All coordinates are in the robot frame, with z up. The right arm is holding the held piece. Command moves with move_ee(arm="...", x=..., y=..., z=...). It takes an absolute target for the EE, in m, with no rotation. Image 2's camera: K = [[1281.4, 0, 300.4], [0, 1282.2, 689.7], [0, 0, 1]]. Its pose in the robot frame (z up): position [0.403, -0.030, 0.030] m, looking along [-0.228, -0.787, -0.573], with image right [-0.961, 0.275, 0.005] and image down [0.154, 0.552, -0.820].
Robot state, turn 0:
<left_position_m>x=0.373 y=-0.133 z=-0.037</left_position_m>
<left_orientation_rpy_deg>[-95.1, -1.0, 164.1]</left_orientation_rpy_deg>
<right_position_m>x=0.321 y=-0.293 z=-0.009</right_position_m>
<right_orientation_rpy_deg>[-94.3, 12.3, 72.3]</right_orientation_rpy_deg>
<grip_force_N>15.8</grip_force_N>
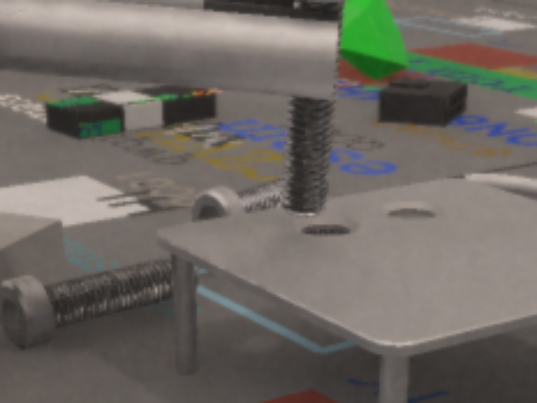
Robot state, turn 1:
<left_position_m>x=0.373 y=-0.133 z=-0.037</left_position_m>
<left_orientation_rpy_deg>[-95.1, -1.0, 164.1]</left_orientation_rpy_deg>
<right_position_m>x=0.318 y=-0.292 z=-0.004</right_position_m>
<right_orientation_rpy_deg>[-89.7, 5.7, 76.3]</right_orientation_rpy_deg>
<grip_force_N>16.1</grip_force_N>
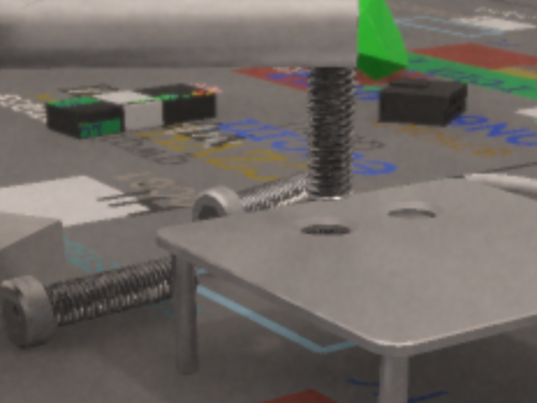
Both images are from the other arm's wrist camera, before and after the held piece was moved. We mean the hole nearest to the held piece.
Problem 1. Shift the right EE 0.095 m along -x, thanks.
move_ee(arm="right", x=0.223, y=-0.292, z=-0.004)
